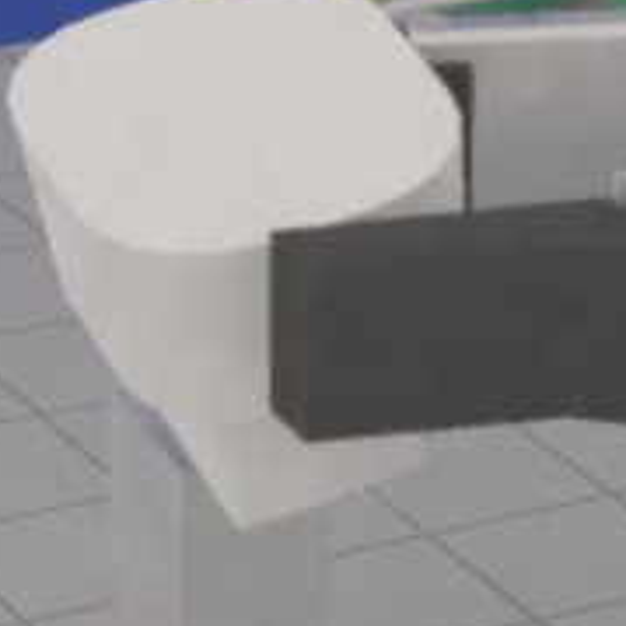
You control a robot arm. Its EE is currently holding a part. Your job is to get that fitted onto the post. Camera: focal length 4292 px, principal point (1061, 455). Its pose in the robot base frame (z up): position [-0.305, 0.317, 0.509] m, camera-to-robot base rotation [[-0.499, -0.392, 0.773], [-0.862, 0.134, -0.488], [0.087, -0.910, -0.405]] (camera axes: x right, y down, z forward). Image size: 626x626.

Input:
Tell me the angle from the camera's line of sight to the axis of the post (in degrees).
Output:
66°
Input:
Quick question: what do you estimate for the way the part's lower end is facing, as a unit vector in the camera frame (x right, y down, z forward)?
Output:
[0.02, 0.78, 0.63]
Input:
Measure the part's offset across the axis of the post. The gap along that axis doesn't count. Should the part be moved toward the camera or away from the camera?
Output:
away from the camera
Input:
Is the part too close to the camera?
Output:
Yes.
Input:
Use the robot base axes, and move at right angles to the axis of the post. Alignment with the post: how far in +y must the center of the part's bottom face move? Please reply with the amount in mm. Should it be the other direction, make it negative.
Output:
2
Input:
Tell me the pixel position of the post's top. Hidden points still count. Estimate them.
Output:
(220, 419)
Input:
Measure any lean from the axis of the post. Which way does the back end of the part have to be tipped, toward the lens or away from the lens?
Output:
Away from the lens
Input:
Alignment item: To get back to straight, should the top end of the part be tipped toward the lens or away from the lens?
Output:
The top end should be tipped 14° away from the lens.
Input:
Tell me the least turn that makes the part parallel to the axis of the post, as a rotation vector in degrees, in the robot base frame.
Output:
[13, 10, 0]
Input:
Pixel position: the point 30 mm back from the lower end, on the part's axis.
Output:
(244, 177)
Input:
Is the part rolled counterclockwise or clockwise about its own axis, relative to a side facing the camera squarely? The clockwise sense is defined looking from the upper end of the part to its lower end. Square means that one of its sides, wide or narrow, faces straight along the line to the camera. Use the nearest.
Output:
counterclockwise
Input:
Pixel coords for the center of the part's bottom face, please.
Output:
(286, 427)
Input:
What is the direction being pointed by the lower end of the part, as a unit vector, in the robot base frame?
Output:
[0.17, -0.22, -0.96]
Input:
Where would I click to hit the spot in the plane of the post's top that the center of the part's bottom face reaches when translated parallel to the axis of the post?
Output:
(286, 467)
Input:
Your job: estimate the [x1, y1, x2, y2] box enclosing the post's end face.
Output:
[109, 369, 334, 472]
